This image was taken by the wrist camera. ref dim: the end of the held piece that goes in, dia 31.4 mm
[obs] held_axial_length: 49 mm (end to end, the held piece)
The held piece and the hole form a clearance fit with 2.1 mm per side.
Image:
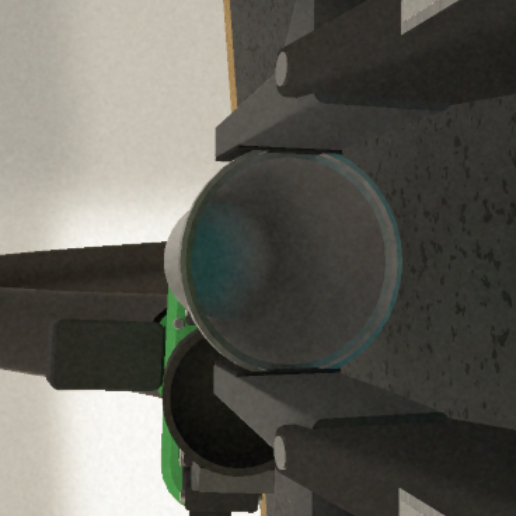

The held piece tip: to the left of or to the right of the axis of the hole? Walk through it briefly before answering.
Leading end at (224, 260), hole at (239, 397)
Gap along the axis ≈ 3.5 mm
Pushed straight in, it lands at (223, 262)
Its miss has a component of 16.0 px to the left
Scale that way ≈ 3.87 px/mm
Offset = 16.0 / 3.87 = 4.1 mm
=> Left
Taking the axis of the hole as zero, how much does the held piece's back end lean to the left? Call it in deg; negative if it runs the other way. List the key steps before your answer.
Leading end at (224, 260)
30 mm back along its center line: (262, 261)
If it were straight, that would be at (235, 246)
The difference has a component of 27.0 px to the right
At about 4.68 px/mm, that's 27.0 / 4.68 = 5.8 mm
Its back end leans asin(5.8 / 30) = 11° that way, so its leading end points to the left
=> -11
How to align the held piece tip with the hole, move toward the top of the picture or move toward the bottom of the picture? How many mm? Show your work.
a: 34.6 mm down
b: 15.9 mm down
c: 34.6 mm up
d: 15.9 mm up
Leading end at (224, 260), hole at (239, 397)
Gap along the axis ≈ 3.5 mm
Pushed straight in, it lands at (223, 262)
Its miss has a component of 134.9 px toward the top of the picture
Scale that way ≈ 3.9 px/mm
Offset = 134.9 / 3.9 = 34.6 mm
=> a
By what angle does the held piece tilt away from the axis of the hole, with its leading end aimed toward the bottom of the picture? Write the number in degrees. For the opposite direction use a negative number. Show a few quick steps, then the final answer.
Leading end at (224, 260)
30 mm back along its center line: (262, 261)
If it were straight, that would be at (235, 246)
The difference has a component of 14.1 px toward the bottom of the picture
At about 4.68 px/mm, that's 14.1 / 4.68 = 3.0 mm
Its back end leans asin(3.0 / 30) = 6° that way, so its leading end points toward the top of the picture
=> -6
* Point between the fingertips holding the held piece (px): (262, 261)
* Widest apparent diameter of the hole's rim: 141 px
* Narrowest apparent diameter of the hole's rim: 137 px
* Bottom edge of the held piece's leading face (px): (222, 322)
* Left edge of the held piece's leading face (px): (163, 260)
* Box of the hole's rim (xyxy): [170, 327, 307, 467]
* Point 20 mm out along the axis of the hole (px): (248, 405)
